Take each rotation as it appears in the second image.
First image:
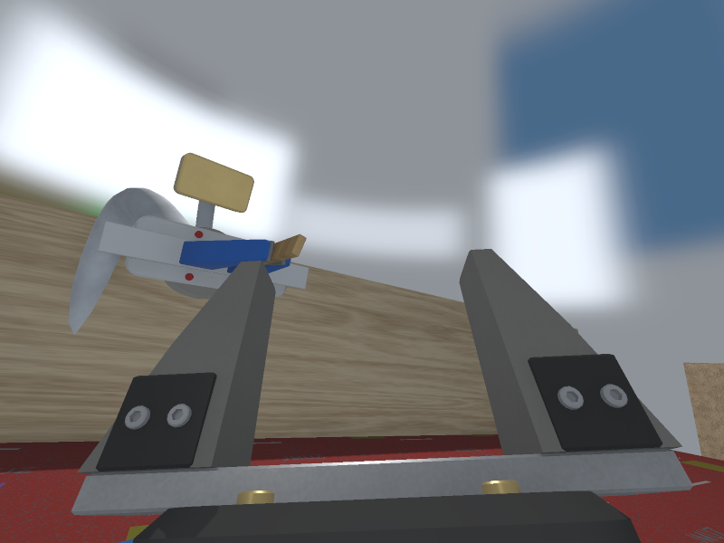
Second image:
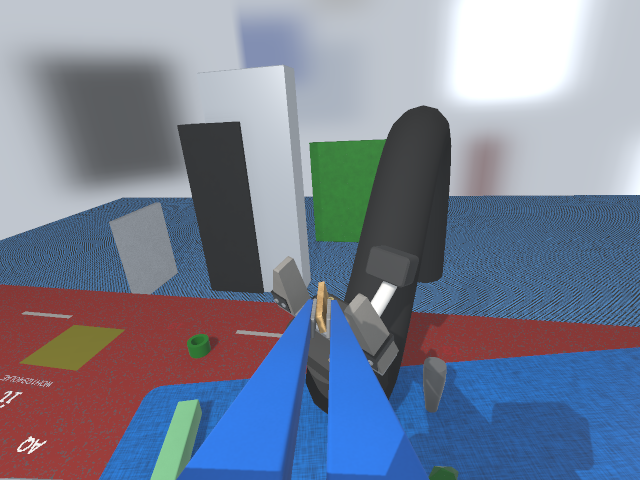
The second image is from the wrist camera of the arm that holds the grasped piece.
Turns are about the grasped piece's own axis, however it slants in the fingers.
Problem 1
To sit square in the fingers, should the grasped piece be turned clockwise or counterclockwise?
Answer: clockwise
